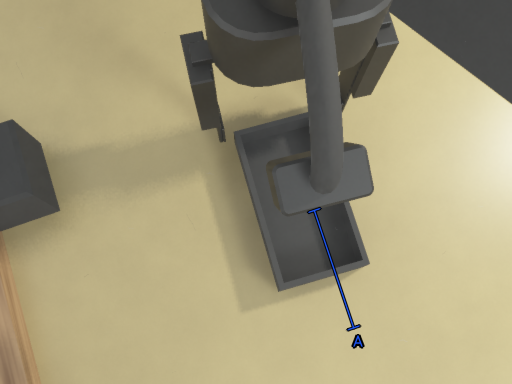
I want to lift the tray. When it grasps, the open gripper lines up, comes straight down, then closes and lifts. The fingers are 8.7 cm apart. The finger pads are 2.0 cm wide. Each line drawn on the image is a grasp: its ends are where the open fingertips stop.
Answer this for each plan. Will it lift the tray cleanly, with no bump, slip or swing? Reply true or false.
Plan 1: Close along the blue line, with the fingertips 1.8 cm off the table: true
